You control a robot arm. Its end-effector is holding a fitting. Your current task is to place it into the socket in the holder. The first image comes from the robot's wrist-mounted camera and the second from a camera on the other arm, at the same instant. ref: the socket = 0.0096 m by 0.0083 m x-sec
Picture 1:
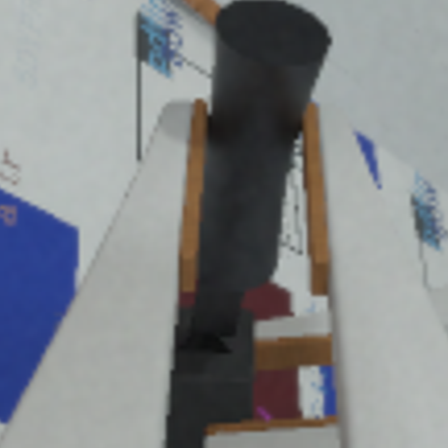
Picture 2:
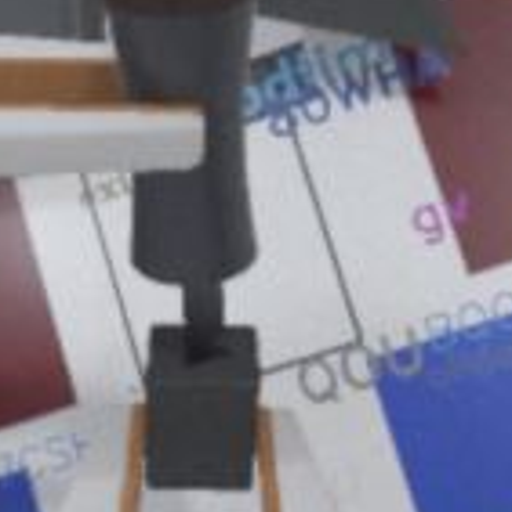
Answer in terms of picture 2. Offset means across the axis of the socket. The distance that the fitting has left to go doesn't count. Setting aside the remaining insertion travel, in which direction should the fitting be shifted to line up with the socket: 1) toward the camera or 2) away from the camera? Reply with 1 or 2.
2
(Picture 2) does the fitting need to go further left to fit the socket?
no
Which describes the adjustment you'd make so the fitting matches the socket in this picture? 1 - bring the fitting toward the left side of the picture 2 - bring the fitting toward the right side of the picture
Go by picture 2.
2
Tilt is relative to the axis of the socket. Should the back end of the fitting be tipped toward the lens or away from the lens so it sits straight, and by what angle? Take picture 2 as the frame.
Away from the lens, 7.8°
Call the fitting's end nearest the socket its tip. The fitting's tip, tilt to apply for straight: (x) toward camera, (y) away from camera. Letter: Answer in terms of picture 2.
x
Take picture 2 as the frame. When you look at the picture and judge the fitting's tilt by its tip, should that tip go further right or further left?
The tip should go further left.
